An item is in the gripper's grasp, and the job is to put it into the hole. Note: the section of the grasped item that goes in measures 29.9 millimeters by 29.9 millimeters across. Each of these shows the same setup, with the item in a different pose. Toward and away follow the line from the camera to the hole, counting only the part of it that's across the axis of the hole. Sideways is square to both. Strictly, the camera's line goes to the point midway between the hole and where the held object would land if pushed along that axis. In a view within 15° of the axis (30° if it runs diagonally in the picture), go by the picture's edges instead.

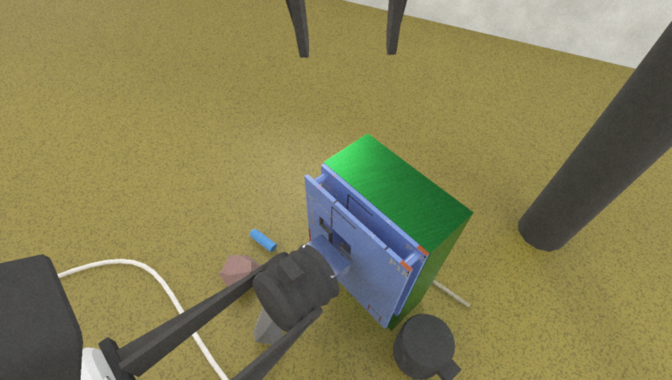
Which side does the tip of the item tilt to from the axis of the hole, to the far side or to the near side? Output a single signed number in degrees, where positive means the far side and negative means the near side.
8
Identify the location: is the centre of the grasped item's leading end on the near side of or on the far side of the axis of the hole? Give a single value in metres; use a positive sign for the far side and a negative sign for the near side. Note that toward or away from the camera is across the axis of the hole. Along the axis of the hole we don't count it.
-0.0034
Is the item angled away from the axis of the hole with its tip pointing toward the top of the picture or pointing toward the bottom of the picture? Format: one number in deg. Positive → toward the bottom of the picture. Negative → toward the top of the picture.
3

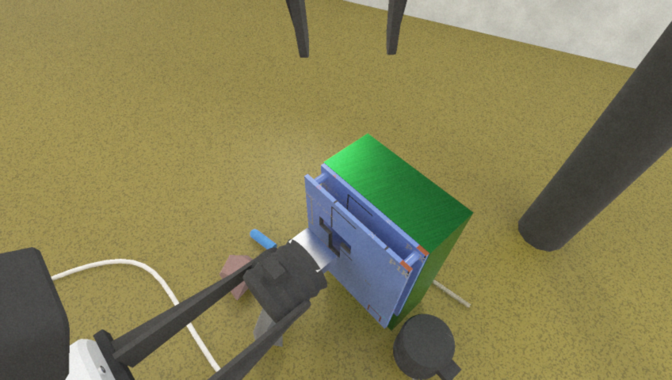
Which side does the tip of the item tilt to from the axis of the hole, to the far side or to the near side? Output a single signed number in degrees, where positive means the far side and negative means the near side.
0
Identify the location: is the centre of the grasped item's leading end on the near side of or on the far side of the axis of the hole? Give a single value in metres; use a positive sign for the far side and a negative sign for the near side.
0.0000
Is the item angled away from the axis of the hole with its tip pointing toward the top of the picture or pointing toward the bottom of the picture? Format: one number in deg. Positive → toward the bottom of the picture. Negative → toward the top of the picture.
0

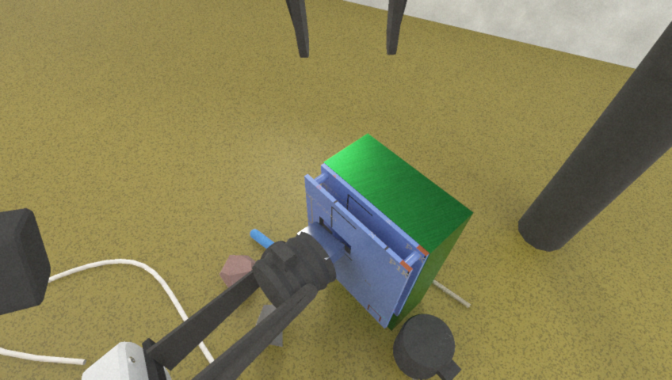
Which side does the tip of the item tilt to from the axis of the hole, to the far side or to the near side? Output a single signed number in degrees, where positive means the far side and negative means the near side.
4
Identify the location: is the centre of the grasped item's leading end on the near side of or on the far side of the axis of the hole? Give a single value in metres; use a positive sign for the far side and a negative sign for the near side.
0.0002
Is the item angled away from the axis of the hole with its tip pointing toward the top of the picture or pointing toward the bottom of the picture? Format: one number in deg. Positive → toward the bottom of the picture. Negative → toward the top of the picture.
2

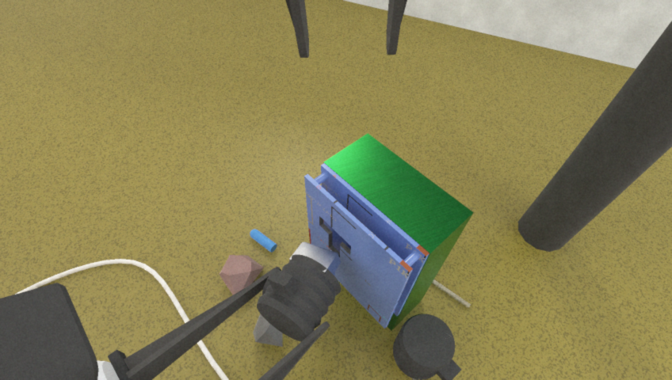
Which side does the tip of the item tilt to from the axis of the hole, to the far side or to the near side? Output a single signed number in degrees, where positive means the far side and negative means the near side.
10
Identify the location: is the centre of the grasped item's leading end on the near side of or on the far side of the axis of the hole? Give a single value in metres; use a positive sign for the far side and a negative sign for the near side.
0.0046
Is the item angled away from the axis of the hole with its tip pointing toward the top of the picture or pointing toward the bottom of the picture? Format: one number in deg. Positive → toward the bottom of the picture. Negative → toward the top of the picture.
-14
